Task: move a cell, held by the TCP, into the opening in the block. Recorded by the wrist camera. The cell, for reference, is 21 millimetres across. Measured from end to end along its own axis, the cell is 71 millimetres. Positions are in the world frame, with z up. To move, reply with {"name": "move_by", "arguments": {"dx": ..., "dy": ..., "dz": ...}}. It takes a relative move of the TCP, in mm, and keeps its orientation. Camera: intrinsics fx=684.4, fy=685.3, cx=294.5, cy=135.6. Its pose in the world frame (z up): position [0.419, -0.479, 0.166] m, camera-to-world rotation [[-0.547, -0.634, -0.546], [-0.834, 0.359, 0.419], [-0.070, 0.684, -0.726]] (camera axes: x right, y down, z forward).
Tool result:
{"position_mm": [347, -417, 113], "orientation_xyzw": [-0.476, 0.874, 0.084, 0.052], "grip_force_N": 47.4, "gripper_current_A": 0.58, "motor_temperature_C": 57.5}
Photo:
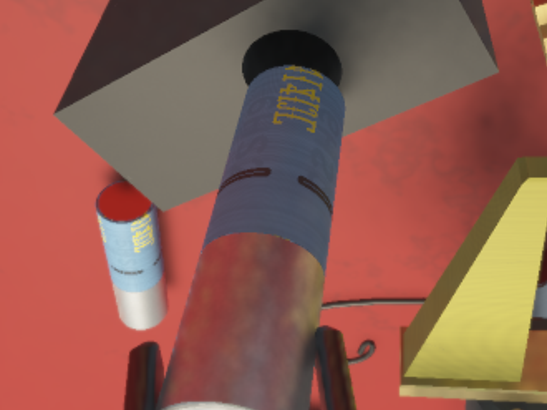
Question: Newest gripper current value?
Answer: 0.58 A

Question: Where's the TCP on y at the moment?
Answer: -417
